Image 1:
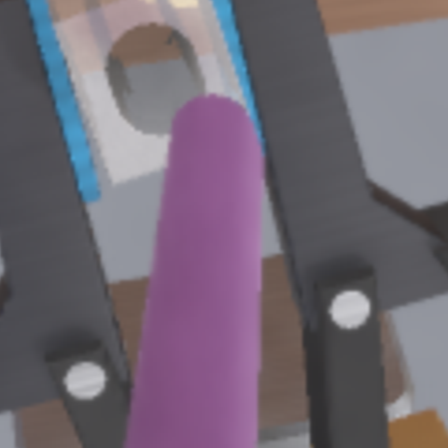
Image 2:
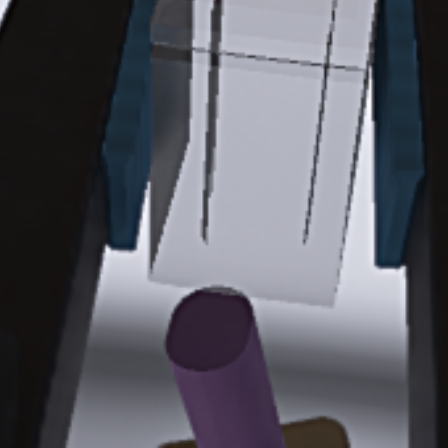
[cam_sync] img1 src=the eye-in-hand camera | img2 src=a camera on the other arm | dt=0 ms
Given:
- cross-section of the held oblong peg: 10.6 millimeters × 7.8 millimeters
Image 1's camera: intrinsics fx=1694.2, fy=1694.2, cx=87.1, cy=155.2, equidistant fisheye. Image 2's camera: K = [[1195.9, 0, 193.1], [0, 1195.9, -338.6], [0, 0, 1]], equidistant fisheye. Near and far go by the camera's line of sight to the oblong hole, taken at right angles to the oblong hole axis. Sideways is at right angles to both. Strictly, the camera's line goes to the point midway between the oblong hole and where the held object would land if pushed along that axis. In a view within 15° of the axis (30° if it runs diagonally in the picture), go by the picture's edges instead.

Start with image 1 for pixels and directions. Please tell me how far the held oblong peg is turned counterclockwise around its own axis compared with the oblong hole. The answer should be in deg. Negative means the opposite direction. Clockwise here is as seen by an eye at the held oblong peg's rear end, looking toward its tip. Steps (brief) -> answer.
Across its tip, its midline runs from [177, 156] to [256, 134]
Matched to the oblong hole, that would run from [177, 156] to [256, 134]
So it's rolled about 0°
=> 0

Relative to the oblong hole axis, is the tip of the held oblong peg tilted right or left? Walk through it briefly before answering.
Tip at [216, 145]
30 mm back along its center line: [204, 302]
If it were straight, that would be at [277, 283]
The difference has a component of 75.1 px left
At about 12.83 px/mm, that's 75.1 / 12.83 = 5.9 mm
Its rear end leans asin(5.9 / 30) = 11° that way, so its tip points right
=> Right

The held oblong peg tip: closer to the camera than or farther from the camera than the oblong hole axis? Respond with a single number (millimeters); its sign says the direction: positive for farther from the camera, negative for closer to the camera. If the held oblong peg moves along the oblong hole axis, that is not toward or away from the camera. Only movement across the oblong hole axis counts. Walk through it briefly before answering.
Image 1: tip at [216, 145], oblong hole at [156, 79]
Image 2: tip at [209, 327], oblong hole at [256, 219]
Let g be the gap along the axis, d the offset away from image 1's camera, and s the offset to the right in image 1
s ≈ 3.0 mm
In image 1 it looks 7.8 mm out along the axis: 0.34 g + 0.94 d - 0.02 s = 7.8
In image 2 it looks 10.9 mm out along the axis: 0.68 g + 0.73 d - 0.1 s = 10.9
Solving: g = 12.3 mm, d = 3.9 mm
=> 3.9
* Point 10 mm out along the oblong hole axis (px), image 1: [169, 113]
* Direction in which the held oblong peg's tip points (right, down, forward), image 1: [0.10, -0.41, 0.90]
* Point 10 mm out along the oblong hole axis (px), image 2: [250, 288]
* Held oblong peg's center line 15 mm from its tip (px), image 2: [233, 413]
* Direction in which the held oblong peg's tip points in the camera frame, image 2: [-0.17, -0.93, -0.33]
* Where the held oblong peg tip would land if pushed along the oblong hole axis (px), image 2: [214, 243]
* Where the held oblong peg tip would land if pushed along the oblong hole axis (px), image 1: [197, 101]
